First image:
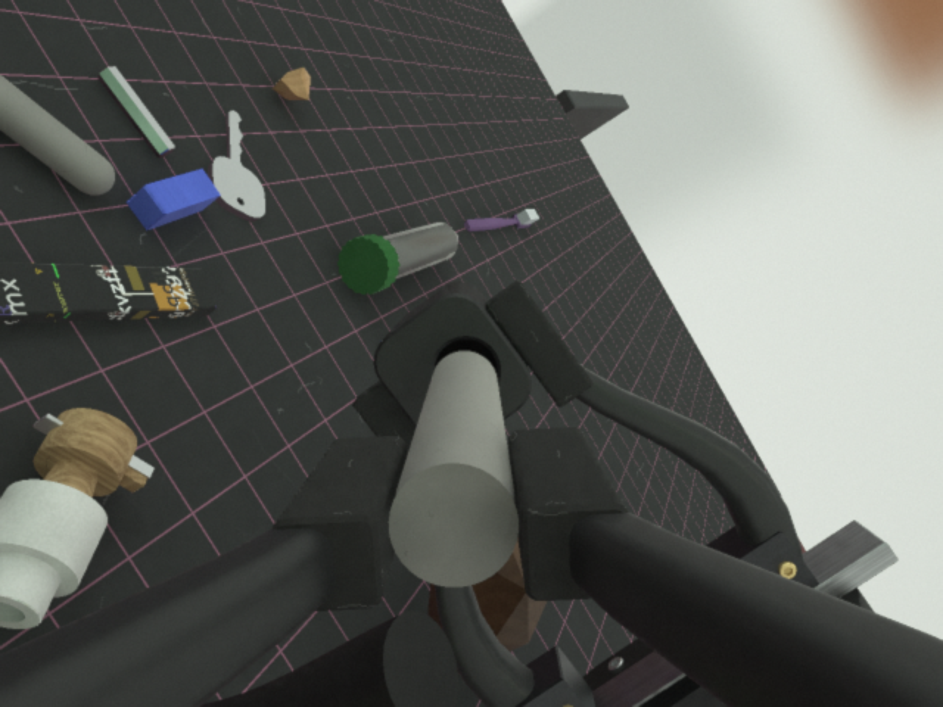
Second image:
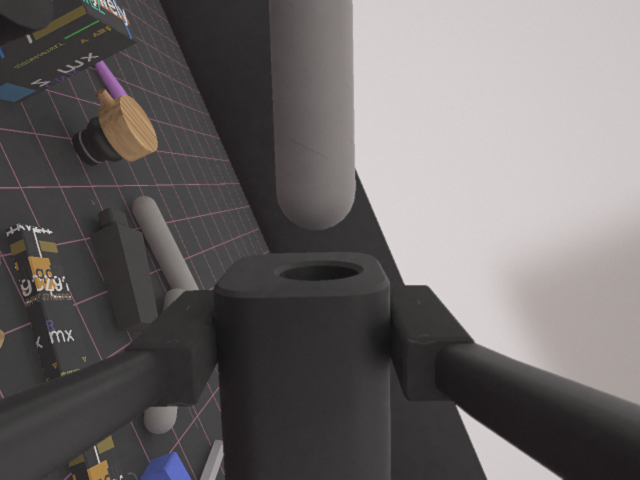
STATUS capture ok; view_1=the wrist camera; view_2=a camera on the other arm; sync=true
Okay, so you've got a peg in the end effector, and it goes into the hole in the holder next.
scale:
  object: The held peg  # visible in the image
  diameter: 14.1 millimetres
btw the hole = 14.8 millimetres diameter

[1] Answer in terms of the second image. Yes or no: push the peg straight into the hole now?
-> Yes. It's lined up and straight, so guide it straight in.
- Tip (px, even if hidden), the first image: (464,377)
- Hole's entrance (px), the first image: (465,371)
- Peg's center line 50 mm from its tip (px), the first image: (460,437)
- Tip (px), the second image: (316,229)
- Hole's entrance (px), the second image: (318,269)
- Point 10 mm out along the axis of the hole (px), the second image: (317,215)
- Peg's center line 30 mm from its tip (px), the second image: (312,55)
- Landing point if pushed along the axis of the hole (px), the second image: (317,269)
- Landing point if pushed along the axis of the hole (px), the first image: (465,371)
